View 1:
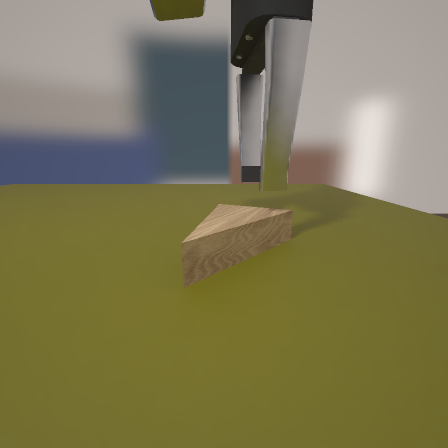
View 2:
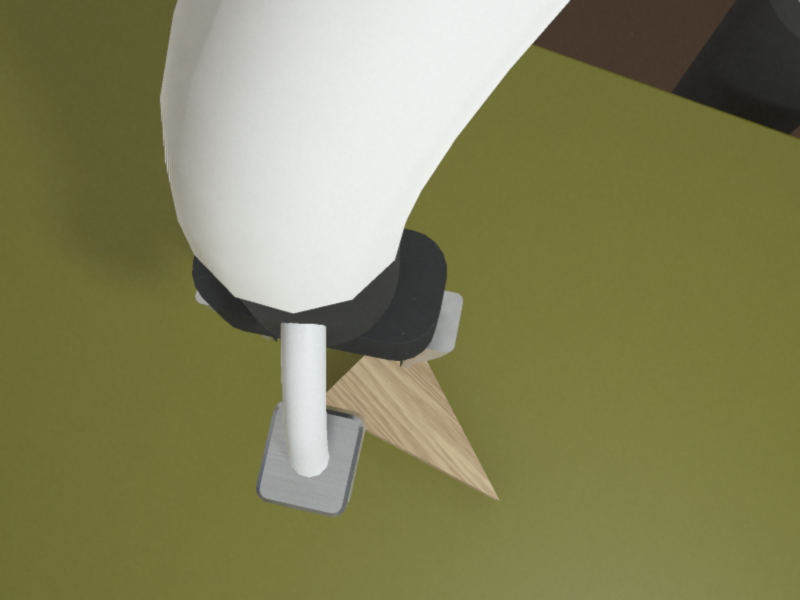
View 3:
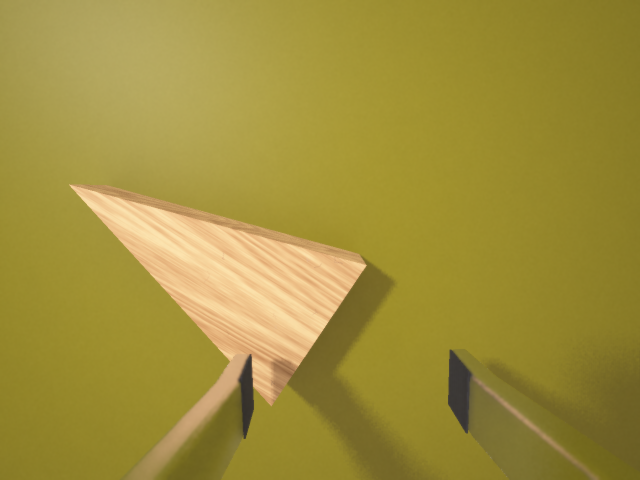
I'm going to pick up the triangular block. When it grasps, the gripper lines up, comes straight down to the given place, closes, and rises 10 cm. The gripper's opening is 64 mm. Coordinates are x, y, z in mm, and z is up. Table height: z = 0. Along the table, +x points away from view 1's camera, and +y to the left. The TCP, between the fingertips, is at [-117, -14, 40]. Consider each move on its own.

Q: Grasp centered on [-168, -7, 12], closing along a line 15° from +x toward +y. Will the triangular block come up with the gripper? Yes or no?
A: No

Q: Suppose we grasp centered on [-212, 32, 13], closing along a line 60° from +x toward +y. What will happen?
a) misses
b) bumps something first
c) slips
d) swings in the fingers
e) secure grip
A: e

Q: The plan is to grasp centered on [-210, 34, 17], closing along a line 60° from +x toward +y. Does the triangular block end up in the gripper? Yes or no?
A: Yes

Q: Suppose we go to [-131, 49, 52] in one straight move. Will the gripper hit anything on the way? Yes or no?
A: No

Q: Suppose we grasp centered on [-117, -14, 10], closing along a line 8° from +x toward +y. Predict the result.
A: A finger hits the triangular block on the way in.
